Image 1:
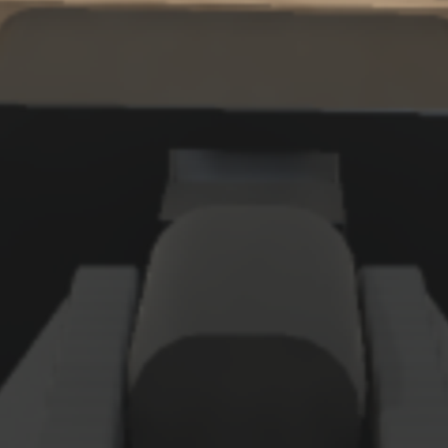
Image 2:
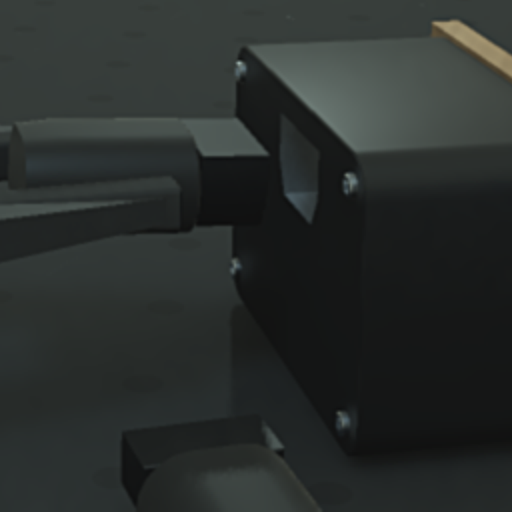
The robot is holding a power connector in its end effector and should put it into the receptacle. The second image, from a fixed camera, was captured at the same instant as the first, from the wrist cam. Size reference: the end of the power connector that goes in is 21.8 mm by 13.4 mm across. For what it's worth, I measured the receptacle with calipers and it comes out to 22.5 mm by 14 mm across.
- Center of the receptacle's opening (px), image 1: [254, 203]
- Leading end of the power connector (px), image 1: [254, 234]
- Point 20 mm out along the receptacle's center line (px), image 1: [252, 279]
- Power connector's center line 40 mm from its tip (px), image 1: [244, 410]
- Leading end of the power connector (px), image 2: [251, 173]
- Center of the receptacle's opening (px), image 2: [298, 170]
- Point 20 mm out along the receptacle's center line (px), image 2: [188, 176]
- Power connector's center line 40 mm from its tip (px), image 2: [25, 177]
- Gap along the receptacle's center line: 8.5 mm
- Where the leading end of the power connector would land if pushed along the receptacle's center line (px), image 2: [298, 170]
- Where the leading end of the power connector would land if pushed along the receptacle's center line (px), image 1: [254, 204]
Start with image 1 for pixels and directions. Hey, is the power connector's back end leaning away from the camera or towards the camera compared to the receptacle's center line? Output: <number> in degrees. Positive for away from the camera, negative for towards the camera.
-2
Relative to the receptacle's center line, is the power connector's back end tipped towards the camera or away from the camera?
Towards
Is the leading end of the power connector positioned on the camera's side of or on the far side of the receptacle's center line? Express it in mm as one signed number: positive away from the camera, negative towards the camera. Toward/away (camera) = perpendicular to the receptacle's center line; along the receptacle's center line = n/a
0.1
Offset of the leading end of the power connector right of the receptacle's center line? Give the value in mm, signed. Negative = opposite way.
0.1
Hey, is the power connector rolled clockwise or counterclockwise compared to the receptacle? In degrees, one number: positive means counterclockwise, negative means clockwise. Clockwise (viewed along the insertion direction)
1
